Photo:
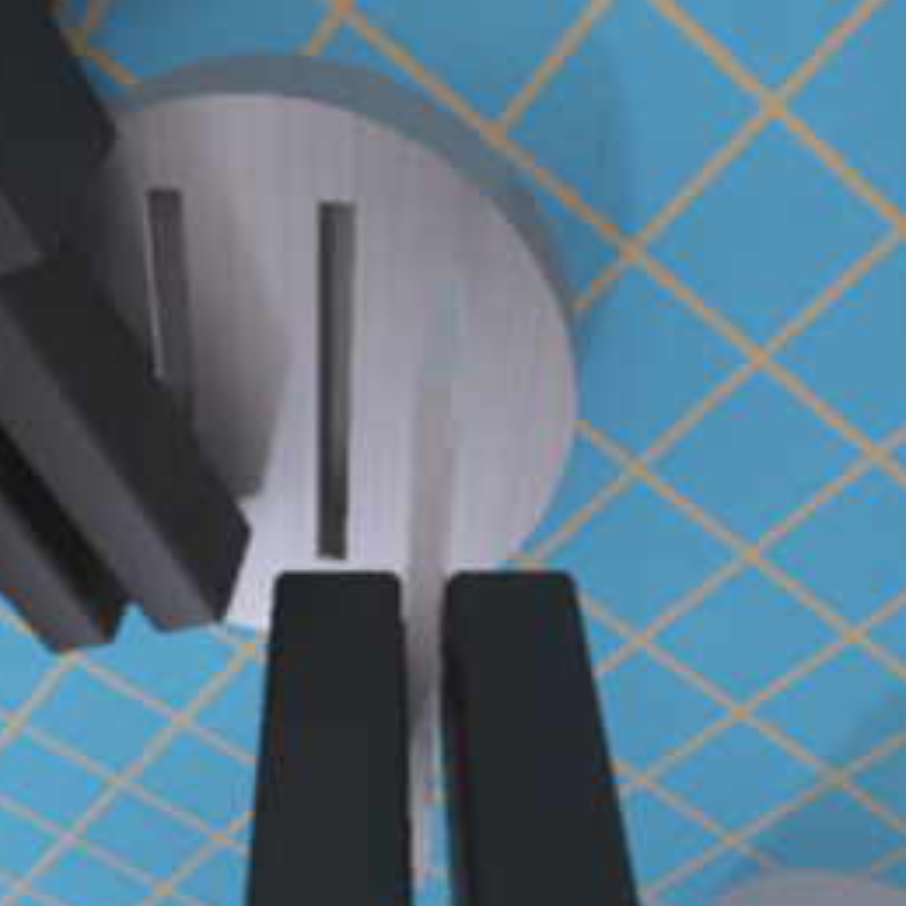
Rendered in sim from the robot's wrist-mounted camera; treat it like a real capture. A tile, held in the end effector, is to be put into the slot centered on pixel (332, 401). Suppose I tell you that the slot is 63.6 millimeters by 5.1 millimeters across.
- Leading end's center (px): [439, 503]
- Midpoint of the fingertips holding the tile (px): [421, 640]
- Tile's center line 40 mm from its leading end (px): [421, 654]
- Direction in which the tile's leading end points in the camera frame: [0.10, -0.50, 0.86]
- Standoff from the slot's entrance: 33.2 mm
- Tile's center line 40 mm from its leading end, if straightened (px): [406, 709]
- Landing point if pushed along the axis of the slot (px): [458, 381]
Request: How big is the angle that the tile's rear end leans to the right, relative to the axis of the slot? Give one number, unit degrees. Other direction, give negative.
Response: 0
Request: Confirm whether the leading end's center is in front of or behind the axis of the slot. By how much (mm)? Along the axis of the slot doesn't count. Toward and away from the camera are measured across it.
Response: In front, 8.7 mm
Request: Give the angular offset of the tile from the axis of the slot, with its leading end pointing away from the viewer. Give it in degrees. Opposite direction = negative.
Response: +11
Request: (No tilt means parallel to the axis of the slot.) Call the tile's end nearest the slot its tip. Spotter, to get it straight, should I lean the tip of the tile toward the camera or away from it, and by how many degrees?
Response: Toward the camera, 11°
